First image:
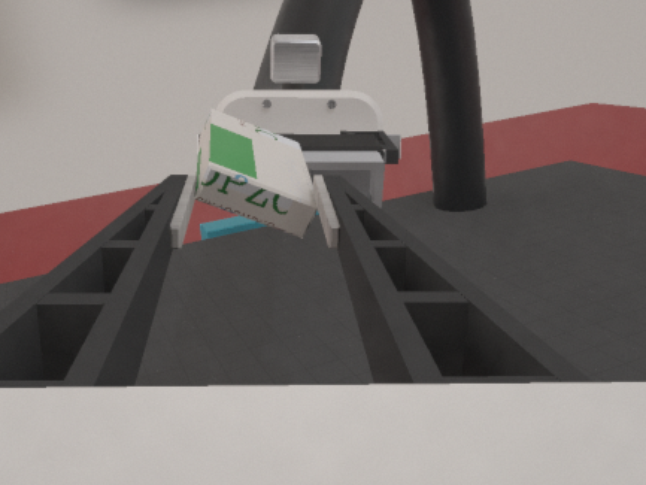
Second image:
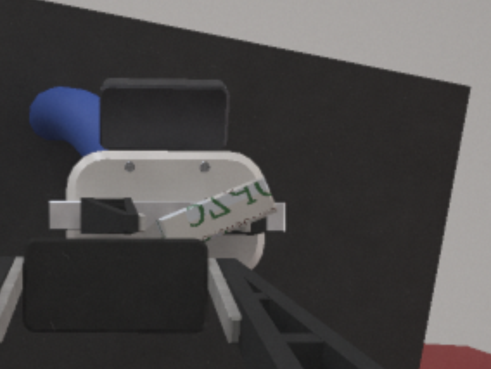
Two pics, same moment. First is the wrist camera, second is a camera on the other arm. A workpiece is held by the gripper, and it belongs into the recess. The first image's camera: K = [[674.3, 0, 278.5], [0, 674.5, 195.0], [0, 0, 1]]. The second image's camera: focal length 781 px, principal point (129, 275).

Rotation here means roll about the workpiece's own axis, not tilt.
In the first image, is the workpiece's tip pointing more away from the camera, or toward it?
away

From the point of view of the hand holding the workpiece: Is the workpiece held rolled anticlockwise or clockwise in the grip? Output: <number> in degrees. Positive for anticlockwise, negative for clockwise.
-22.8
